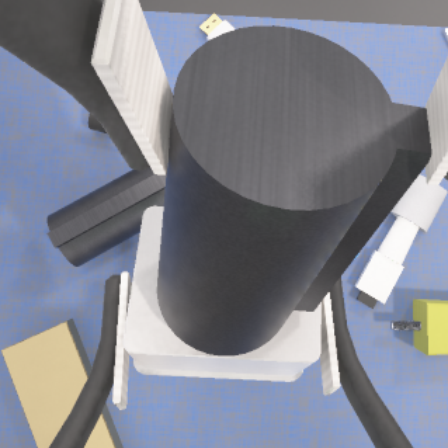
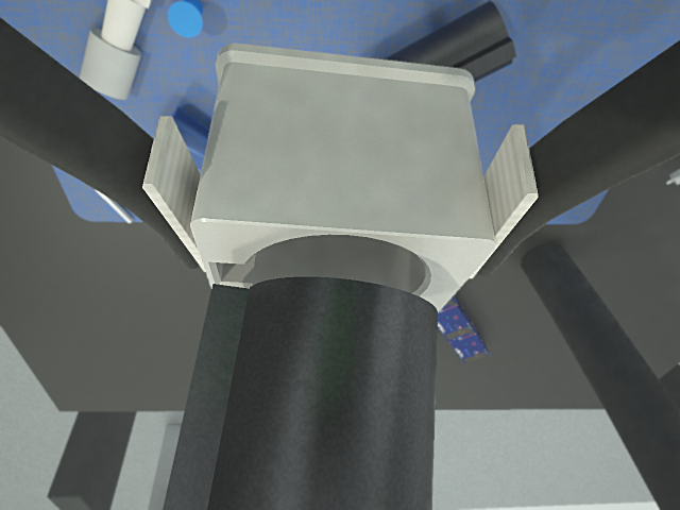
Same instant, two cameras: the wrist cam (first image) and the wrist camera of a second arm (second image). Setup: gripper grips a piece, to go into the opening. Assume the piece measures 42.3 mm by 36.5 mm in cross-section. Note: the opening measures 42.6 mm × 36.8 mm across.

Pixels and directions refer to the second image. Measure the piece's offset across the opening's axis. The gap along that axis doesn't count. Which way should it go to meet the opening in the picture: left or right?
Left
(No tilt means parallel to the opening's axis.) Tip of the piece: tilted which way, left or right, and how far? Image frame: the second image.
5° to the right
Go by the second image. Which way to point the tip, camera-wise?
Away from the camera.
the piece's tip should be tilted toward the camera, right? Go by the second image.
no
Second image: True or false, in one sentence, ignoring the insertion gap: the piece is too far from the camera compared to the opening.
False, it is not too far from the camera.
